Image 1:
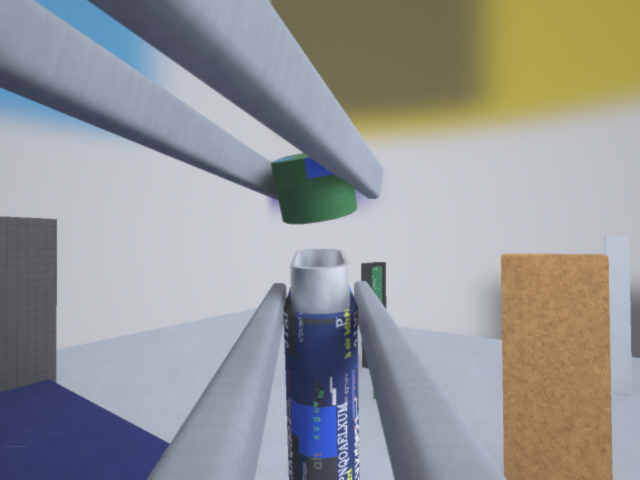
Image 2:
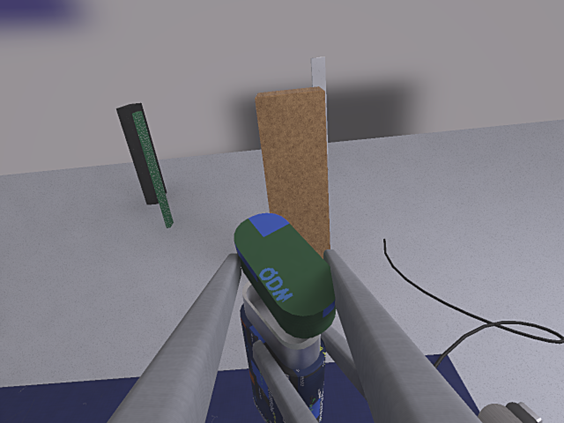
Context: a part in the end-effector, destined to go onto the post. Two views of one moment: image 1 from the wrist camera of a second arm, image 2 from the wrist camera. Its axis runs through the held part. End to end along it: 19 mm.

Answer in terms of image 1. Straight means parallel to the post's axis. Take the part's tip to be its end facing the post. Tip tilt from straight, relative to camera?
9.5° away from the camera.

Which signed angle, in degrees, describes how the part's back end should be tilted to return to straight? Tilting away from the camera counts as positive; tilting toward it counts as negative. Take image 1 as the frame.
+9.5°

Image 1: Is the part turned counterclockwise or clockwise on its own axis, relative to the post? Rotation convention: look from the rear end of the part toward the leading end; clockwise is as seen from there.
Clockwise

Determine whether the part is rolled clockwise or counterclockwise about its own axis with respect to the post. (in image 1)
Clockwise
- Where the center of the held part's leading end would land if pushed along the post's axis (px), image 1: (322, 258)
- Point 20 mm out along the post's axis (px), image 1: (318, 206)

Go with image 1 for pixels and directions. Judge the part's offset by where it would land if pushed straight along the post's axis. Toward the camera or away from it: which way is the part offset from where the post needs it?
Toward
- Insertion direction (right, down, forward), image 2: [0.04, 0.84, 0.54]
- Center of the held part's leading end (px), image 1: (321, 205)

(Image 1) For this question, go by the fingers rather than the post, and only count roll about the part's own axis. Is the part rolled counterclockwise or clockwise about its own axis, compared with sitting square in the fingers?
Counterclockwise

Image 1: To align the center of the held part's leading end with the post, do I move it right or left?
Left

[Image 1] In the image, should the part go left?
Yes
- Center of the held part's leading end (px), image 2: (284, 283)
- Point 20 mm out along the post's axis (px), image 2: (276, 278)
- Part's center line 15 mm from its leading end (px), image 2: (282, 263)
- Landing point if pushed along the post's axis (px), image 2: (286, 313)
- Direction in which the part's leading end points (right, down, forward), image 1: [0.17, 0.95, 0.27]
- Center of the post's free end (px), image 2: (278, 308)
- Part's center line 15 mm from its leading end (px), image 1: (314, 165)
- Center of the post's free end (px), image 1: (319, 256)
